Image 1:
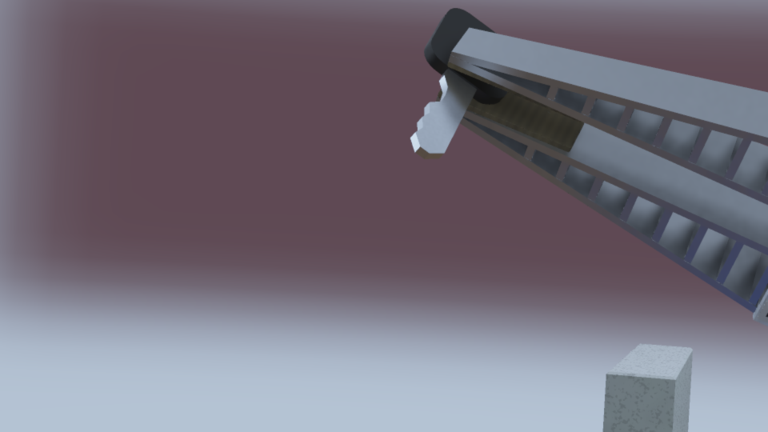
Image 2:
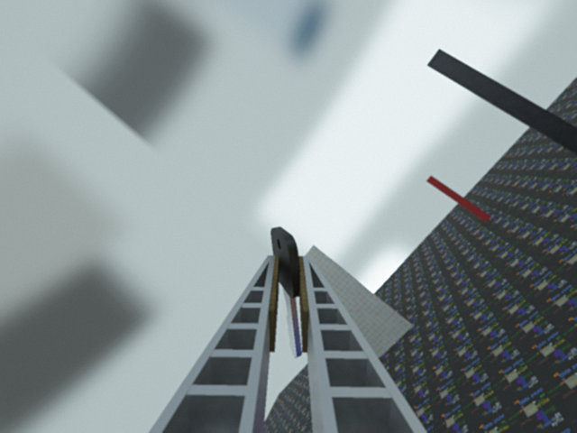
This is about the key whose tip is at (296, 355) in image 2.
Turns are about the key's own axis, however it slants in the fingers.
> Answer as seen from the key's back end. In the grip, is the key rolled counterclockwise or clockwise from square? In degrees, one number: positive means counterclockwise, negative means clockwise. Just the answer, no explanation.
19
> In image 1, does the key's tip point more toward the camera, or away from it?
toward
